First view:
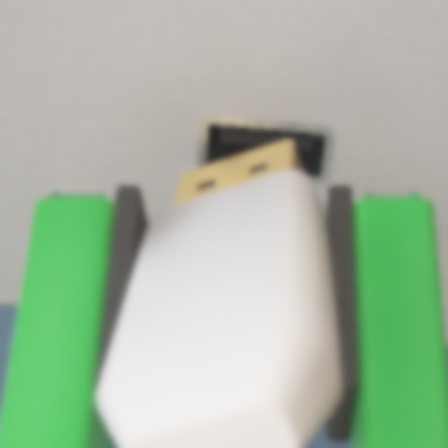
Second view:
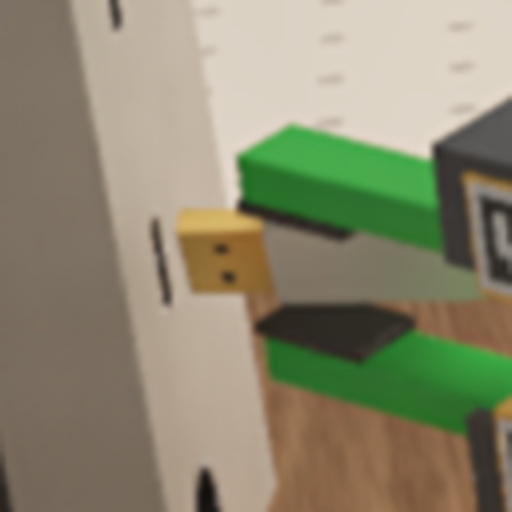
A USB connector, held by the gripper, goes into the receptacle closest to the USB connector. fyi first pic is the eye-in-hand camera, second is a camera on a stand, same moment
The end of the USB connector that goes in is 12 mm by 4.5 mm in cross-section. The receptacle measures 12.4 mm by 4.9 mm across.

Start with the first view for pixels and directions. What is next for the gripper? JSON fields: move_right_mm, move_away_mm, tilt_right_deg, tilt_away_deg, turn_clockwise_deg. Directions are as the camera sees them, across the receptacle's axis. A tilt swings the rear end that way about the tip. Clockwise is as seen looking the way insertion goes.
{"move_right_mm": 1.8, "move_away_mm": -1.7, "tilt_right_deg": -2, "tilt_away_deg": 0, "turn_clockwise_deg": 24}
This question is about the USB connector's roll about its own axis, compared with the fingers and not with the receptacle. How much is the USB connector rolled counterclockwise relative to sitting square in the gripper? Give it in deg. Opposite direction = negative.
19
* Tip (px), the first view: (242, 175)
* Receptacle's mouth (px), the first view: (265, 150)
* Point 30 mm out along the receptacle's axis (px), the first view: (243, 284)
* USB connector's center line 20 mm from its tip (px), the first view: (233, 263)
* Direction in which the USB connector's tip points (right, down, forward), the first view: [0.00, -0.49, 0.87]
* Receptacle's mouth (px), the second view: (161, 263)
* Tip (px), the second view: (184, 252)
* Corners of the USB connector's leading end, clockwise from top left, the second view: (178, 208), (194, 271), (191, 295), (174, 232)
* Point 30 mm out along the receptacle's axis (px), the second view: (379, 251)
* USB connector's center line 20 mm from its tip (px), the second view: (331, 249)
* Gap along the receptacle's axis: 3.9 mm
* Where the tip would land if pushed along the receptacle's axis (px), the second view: (156, 253)
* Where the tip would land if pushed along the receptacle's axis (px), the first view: (245, 162)
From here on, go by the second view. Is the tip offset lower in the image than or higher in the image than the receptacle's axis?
Higher
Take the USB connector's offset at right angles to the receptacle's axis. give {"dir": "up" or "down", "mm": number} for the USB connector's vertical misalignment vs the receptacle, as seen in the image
{"dir": "up", "mm": 1.4}
